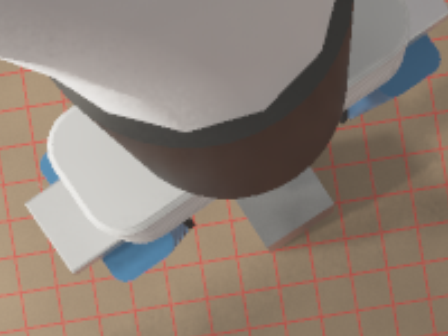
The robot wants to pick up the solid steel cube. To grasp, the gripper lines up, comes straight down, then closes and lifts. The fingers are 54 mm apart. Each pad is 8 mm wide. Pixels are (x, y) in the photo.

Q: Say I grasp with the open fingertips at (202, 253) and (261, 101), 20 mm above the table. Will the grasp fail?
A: Yes
